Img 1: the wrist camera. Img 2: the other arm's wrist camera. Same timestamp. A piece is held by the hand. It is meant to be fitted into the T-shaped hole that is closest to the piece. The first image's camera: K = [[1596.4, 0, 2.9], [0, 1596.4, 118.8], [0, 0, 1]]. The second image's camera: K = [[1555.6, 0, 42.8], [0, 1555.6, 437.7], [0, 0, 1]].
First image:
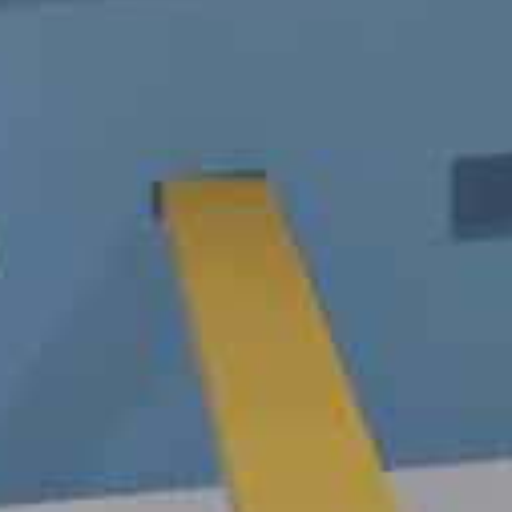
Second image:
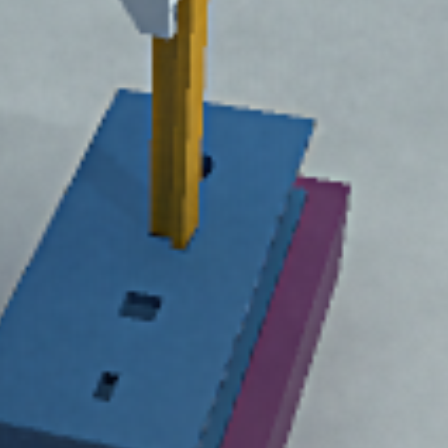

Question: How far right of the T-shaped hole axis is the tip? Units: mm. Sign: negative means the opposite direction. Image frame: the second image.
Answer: 0

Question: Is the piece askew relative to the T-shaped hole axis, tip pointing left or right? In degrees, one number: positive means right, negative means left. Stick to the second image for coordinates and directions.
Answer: 0

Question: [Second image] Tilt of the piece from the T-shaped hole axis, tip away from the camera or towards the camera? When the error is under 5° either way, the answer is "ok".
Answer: ok
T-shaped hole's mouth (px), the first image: [210, 225]
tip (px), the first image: [211, 226]
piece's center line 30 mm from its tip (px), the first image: [272, 432]
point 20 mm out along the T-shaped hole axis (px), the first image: [245, 351]
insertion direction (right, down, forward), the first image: [0.00, -0.38, 0.93]
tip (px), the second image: [171, 233]
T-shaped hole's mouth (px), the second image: [171, 234]
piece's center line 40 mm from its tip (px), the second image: [176, 67]
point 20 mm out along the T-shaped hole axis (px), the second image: [173, 154]
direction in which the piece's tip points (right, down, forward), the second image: [0.04, 0.68, 0.73]
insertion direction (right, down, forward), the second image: [0.04, 0.68, 0.73]
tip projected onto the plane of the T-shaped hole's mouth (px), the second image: [171, 234]
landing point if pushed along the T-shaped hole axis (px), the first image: [211, 225]
